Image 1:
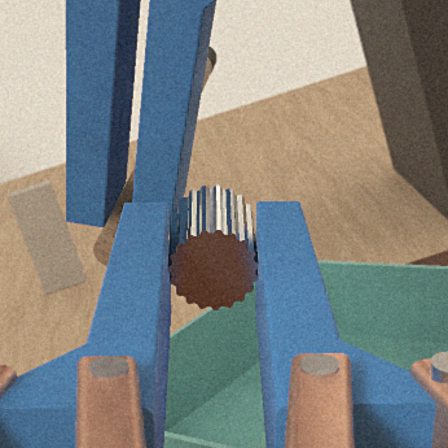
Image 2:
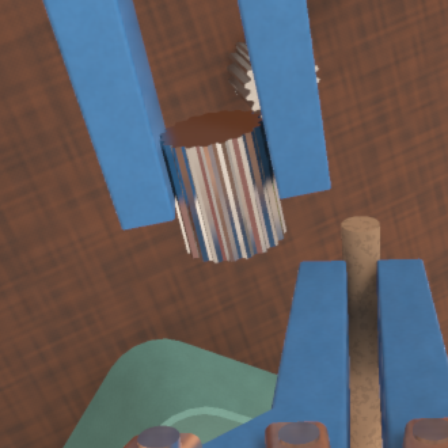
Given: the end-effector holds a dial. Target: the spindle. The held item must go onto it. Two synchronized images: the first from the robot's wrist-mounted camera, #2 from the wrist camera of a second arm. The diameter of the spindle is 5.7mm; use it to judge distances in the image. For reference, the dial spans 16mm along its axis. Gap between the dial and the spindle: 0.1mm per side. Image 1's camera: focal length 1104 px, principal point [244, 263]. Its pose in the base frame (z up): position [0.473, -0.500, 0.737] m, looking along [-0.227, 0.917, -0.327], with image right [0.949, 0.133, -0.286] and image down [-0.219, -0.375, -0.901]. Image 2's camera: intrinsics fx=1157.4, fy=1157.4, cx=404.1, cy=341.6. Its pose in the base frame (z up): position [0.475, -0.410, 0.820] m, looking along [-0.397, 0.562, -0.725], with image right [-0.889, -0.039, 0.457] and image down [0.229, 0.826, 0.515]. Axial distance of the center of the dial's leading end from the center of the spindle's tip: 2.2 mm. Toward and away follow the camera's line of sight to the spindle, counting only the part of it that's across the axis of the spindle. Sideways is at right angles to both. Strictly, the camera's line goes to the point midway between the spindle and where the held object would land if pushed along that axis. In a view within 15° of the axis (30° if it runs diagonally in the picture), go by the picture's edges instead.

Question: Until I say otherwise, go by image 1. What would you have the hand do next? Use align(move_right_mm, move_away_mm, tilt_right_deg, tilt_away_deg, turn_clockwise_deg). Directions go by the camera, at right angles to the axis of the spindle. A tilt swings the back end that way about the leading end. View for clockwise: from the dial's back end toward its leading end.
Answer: align(-14.4, 13.5, -8, 2, 0)
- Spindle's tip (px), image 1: [109, 251]
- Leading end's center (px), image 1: [213, 223]
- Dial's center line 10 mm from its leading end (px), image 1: [213, 251]
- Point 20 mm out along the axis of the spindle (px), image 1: [81, 308]
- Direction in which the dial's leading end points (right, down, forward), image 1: [-0.03, -0.47, 0.88]
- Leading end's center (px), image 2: [236, 239]
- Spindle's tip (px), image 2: [360, 223]
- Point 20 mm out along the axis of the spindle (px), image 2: [357, 92]
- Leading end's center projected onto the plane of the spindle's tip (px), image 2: [238, 254]
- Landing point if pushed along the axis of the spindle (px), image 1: [214, 217]
